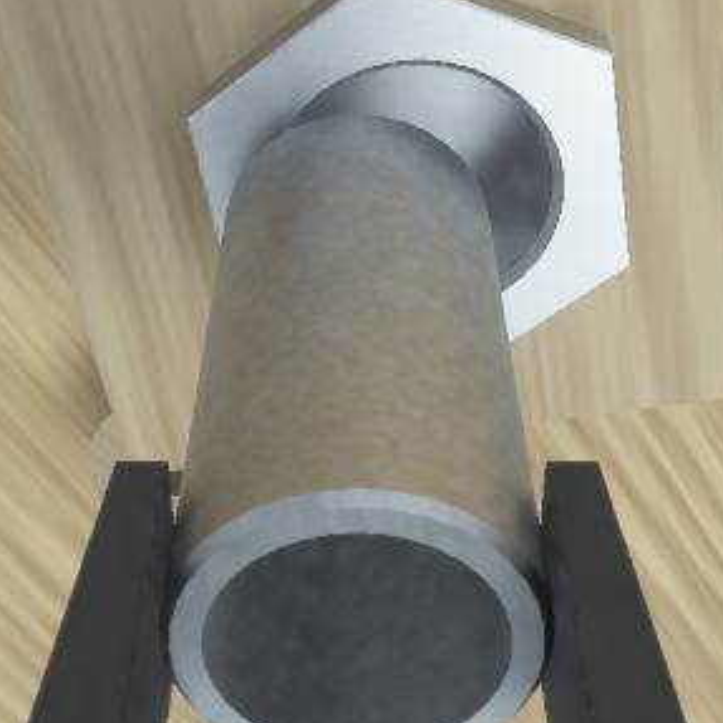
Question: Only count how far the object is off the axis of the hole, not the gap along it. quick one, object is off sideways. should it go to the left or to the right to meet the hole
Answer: to the right
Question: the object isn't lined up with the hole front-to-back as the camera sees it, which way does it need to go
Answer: forward, toward the camera
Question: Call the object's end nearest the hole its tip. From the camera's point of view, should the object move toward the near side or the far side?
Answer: Toward the near side.
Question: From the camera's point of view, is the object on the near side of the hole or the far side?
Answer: The far side.
